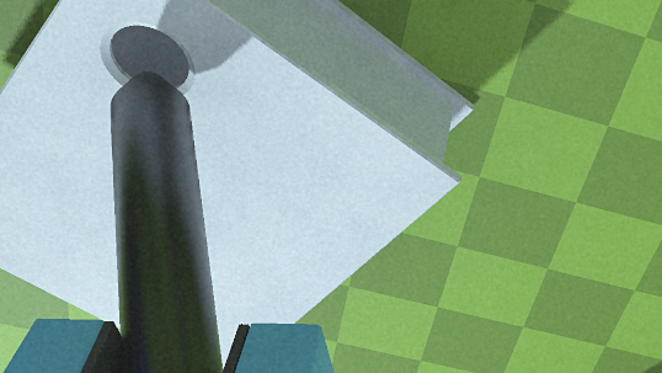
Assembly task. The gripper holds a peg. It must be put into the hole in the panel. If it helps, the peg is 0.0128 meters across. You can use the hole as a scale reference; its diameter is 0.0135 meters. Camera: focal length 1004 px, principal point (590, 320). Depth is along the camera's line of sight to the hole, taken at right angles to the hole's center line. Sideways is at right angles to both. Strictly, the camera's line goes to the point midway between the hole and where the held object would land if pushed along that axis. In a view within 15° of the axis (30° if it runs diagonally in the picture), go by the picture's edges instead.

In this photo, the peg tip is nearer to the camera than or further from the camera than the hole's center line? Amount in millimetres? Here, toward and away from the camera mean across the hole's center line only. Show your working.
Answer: Leading end at (148, 85), hole at (147, 62)
Gap along the axis ≈ 2.2 mm
Pushed straight in, it lands at (152, 78)
Its miss has a component of 11.6 px further from the camera
Scale that way ≈ 4.25 px/mm
Offset = 11.6 / 4.25 = 2.7 mm
So: Further, 2.7 mm
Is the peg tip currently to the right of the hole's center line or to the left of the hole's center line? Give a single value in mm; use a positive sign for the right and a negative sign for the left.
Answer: 1.8
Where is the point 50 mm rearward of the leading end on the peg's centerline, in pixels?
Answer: (165, 283)
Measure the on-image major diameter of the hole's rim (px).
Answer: 86 px
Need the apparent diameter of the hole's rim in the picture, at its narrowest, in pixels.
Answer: 58 px
